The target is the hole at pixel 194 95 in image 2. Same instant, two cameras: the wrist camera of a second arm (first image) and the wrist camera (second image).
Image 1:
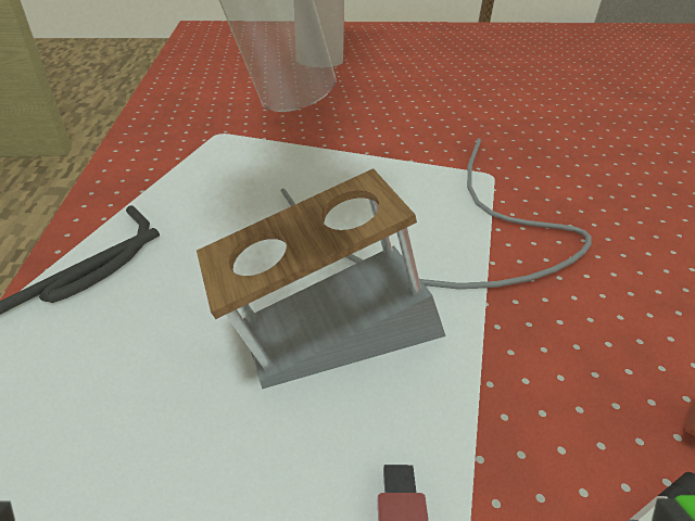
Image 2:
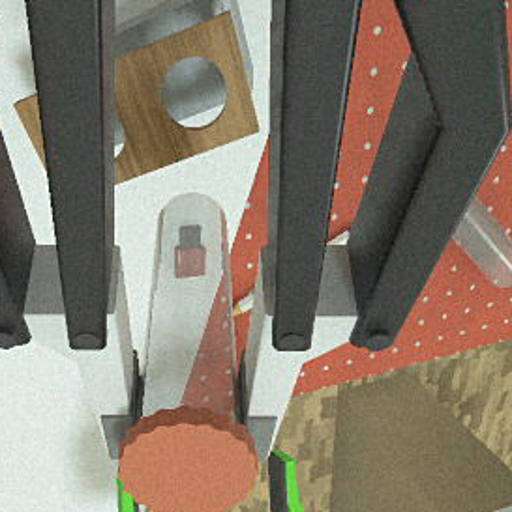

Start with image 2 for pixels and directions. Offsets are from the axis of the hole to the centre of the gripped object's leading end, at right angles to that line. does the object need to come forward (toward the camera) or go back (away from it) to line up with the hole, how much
forward, 23 mm
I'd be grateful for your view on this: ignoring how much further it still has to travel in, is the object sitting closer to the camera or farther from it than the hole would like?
farther
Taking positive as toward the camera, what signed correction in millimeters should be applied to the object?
+23 mm
